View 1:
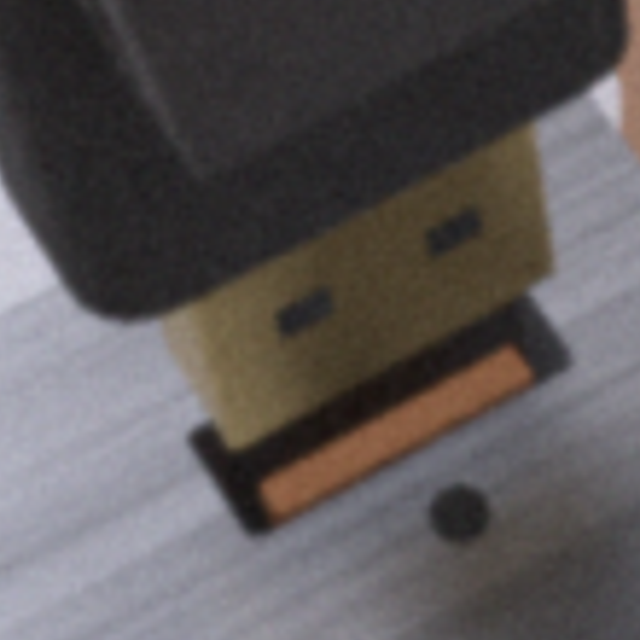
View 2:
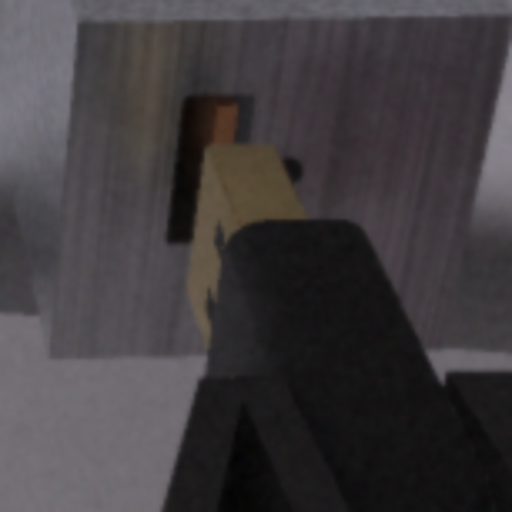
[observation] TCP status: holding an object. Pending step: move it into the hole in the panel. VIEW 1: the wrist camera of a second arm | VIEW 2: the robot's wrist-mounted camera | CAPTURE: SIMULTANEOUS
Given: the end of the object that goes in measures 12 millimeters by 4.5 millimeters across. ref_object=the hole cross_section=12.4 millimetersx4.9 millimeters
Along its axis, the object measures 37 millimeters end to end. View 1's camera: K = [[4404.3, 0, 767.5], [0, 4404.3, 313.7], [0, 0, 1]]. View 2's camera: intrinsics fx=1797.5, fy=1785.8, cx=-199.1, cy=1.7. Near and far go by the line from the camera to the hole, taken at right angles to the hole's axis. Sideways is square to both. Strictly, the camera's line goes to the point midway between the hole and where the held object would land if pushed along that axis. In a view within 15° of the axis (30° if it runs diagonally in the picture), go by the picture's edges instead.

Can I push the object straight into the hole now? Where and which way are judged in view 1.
Yes. It's lined up and straight, so slide it straight in.
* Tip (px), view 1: [364, 313]
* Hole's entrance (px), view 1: [380, 398]
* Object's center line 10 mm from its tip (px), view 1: [326, 145]
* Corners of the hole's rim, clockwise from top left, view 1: [180, 433], [505, 257], [579, 363], [251, 544]
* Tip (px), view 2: [229, 218]
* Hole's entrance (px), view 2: [209, 171]
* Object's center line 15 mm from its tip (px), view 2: [290, 373]
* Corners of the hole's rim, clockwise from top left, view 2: [183, 95], [257, 94], [235, 243], [164, 245]
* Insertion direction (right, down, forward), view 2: [-0.03, -0.50, 0.87]
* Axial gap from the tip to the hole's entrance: 5.5 mm
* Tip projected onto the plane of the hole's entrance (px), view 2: [210, 170]
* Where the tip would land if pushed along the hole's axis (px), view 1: [383, 397]
